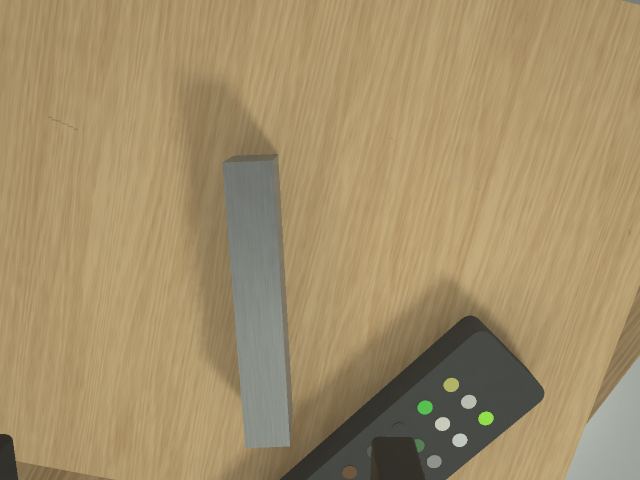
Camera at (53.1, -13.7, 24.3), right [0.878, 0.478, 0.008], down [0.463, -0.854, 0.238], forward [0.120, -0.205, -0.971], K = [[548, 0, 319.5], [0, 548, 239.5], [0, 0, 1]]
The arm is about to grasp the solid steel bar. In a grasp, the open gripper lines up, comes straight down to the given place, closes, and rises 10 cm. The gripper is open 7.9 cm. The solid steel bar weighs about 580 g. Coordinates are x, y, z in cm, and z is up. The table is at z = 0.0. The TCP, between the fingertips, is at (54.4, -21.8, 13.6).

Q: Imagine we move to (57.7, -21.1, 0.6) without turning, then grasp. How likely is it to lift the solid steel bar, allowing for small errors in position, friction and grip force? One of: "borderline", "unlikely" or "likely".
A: borderline

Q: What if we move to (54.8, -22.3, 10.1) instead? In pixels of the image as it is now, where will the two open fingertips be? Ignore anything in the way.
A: (84, 404) and (359, 406)

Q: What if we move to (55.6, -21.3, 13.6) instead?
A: (72, 464) and (424, 466)

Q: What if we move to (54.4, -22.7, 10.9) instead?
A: (57, 424) and (345, 426)
